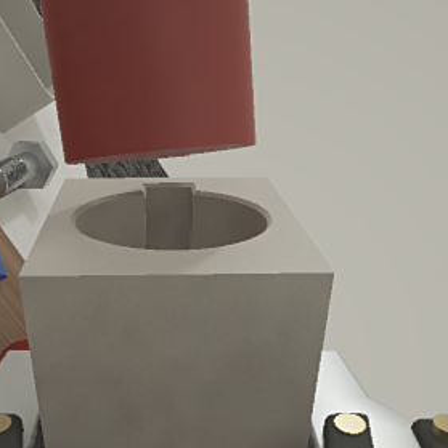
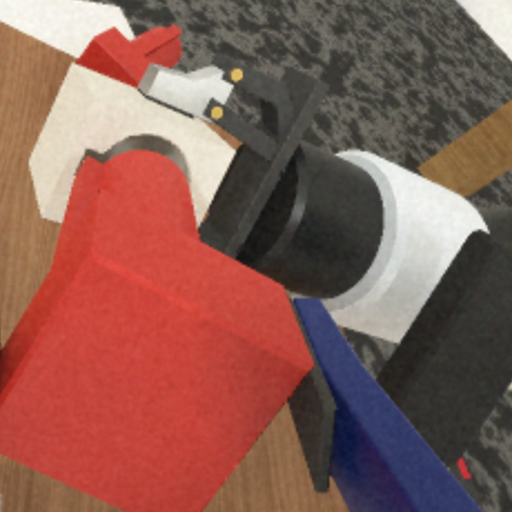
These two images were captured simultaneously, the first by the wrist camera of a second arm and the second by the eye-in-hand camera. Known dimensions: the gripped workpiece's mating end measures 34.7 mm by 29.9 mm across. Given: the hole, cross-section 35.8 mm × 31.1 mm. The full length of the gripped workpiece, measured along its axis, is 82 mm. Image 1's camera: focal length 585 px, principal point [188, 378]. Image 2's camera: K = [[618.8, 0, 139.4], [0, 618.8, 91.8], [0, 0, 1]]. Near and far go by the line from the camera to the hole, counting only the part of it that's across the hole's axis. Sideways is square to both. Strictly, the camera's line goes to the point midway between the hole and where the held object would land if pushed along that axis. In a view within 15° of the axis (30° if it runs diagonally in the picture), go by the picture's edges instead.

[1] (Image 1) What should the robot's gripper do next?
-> Swing the gripped workpiece's rear end 6 degrees to the right and 14 degrees nearer to the camera, pivoting on its leading end. Twist it 5 degrees anticlockwise, as seen from its rear end. Shift the gripped workpiece 2 mm to the right and 2 mm nearer to the camera. Then push it straight in.
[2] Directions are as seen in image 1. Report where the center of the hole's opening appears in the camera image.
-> [171, 215]
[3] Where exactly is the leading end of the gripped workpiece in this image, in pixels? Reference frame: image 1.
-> [160, 154]
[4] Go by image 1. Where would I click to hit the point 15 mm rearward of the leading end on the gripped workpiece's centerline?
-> [149, 47]
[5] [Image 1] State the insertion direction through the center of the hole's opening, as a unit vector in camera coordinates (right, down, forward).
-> [-0.01, 0.84, 0.54]
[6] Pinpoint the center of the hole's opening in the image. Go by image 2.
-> [141, 183]
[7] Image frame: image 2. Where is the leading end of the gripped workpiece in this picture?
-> [139, 198]
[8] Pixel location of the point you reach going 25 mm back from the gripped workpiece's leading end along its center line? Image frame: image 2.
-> [139, 239]
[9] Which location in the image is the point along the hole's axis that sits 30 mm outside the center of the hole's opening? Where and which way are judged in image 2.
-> [170, 229]
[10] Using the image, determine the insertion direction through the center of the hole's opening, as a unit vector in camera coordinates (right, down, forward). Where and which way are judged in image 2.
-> [-0.25, -0.27, 0.93]
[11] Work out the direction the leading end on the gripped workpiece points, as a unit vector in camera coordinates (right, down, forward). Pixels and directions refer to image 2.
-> [0.00, -0.26, 0.97]
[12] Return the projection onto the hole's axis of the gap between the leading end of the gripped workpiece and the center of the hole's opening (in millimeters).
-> 9
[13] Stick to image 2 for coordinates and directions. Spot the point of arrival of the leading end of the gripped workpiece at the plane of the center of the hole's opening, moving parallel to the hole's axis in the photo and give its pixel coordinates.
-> [132, 185]
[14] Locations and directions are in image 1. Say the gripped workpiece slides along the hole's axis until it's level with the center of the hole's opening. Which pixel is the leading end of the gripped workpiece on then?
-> [161, 211]
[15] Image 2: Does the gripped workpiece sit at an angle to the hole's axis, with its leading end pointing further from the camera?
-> Yes
